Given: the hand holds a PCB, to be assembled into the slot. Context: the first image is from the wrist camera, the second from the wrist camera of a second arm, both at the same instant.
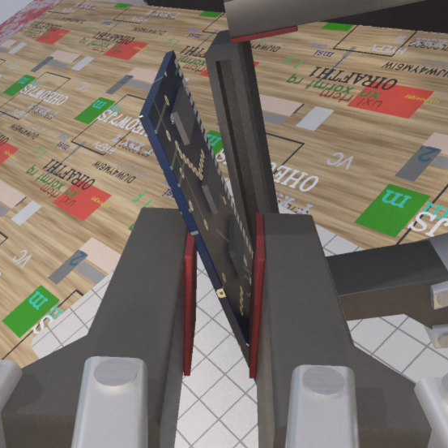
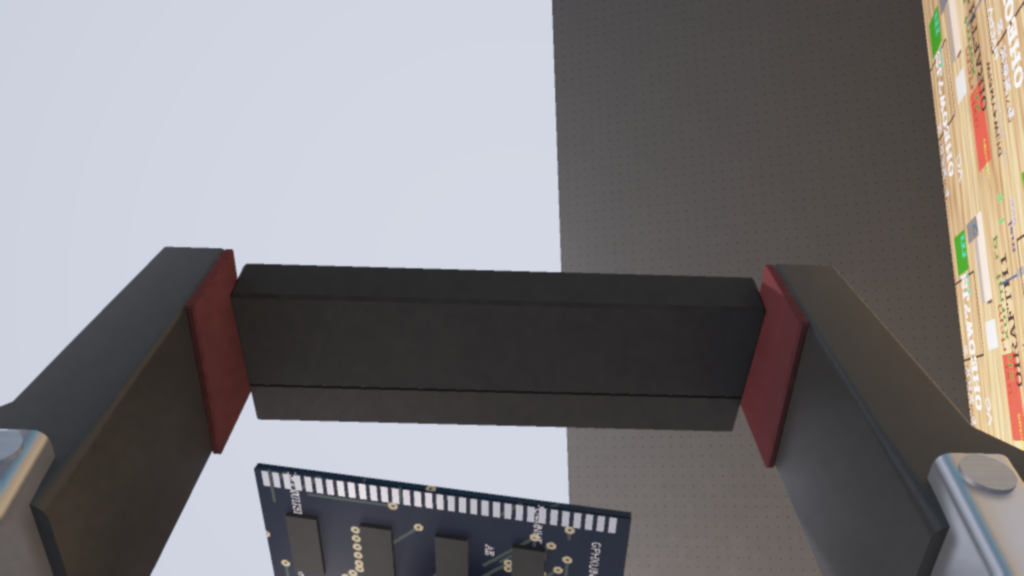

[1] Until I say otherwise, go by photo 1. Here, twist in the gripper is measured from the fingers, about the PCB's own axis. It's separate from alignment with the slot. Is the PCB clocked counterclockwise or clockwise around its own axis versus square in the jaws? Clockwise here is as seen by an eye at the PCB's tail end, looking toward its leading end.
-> Counterclockwise

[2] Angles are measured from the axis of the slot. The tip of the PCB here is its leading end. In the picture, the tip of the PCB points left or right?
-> left

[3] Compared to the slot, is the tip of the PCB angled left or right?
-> Left.

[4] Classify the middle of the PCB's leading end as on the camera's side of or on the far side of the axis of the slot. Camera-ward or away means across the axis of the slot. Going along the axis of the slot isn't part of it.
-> Camera's side

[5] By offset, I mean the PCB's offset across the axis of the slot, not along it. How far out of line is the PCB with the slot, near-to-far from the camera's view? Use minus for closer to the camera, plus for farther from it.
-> -8.7 mm

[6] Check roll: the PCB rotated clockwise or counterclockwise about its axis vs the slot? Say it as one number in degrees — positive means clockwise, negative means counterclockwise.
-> -9.0

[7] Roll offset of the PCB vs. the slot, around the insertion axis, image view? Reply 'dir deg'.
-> ccw 9.0

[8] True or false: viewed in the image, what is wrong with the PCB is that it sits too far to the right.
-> False

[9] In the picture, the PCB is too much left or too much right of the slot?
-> Too much left

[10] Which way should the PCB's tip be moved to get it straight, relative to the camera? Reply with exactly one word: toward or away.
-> toward

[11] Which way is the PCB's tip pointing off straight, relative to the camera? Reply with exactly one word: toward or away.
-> away
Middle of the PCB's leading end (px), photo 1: x=227, y=197
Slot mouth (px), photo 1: x=248, y=195
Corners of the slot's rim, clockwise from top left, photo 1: x=215, y=61, x=230, y=58, x=276, y=306, x=263, y=307
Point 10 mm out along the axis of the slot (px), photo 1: x=244, y=213
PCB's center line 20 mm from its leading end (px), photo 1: x=225, y=242
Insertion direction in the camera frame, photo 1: [0.10, -0.48, 0.87]
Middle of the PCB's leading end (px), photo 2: x=437, y=489
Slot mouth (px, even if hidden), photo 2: x=496, y=407
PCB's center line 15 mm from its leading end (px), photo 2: x=440, y=548
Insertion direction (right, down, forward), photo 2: [0.03, -0.80, -0.60]
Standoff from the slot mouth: 21.3 mm
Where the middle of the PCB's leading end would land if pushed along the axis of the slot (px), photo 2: x=434, y=401
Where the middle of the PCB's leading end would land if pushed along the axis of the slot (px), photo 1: x=238, y=159
